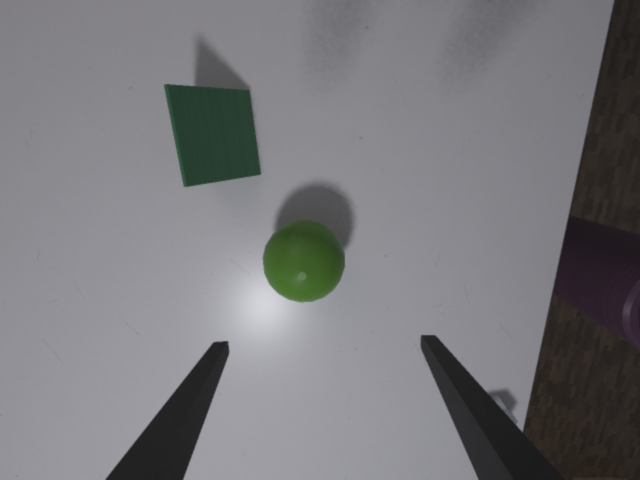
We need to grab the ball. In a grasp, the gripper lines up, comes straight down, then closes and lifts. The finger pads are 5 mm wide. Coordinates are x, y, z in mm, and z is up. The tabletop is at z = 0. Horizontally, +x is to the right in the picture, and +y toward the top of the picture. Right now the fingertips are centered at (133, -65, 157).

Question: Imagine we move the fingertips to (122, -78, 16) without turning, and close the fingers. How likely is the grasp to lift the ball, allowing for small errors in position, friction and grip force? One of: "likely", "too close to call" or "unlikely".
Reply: likely
